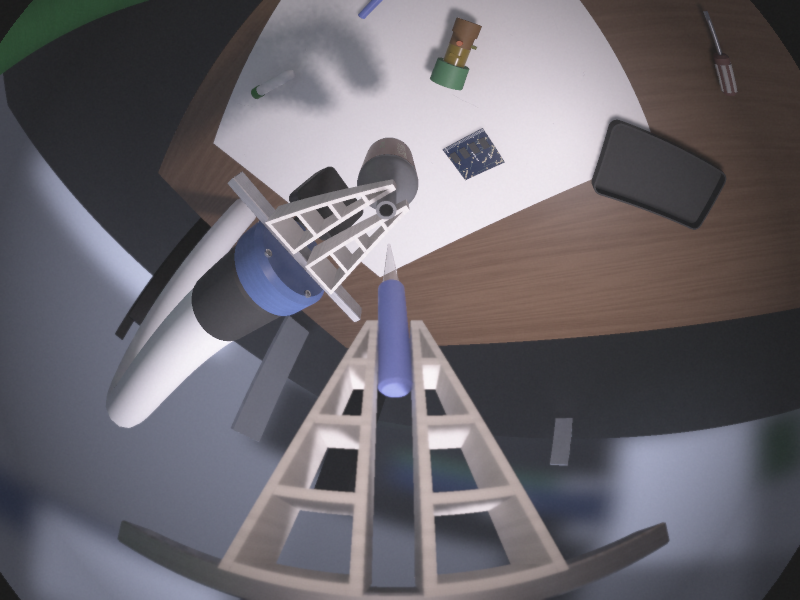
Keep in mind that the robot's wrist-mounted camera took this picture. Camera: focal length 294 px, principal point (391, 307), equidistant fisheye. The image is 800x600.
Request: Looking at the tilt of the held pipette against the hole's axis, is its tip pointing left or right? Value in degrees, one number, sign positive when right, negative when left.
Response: -2.3

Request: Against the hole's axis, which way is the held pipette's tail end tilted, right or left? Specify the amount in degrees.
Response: 2.3° right

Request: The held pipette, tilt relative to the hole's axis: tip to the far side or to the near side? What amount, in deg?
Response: 1.3° to the near side

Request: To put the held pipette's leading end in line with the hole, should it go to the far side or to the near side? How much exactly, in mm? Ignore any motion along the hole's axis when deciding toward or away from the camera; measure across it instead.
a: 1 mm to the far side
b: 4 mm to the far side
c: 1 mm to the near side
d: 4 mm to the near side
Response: d
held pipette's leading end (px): (389, 244)
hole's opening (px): (386, 210)
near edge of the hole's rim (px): (386, 204)
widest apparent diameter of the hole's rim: 14 px
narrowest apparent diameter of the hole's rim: 13 px
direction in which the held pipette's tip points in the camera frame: [-0.03, -0.69, 0.72]
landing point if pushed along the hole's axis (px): (389, 217)
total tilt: 2.6°
